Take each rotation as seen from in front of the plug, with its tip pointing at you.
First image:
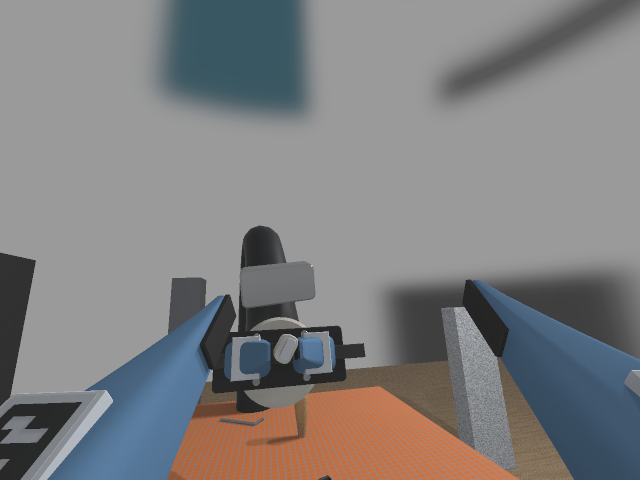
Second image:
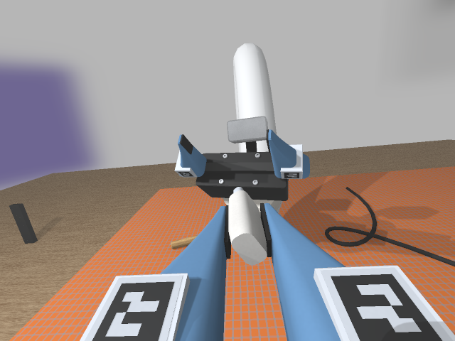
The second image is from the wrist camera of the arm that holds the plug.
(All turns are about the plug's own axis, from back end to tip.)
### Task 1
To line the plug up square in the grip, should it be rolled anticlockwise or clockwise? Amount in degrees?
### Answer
30.3 deg anticlockwise

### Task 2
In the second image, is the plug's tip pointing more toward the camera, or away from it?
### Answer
away

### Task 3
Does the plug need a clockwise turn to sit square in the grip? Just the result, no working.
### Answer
no
